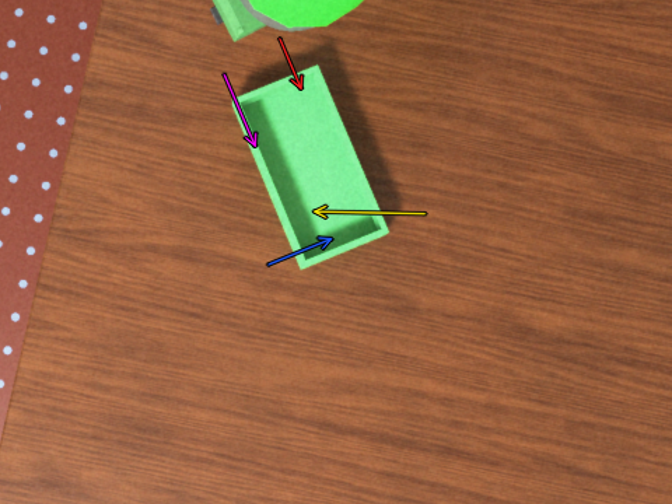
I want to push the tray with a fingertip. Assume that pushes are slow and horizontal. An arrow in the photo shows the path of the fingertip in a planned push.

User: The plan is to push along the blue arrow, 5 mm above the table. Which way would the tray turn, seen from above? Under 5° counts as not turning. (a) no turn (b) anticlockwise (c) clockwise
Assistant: b
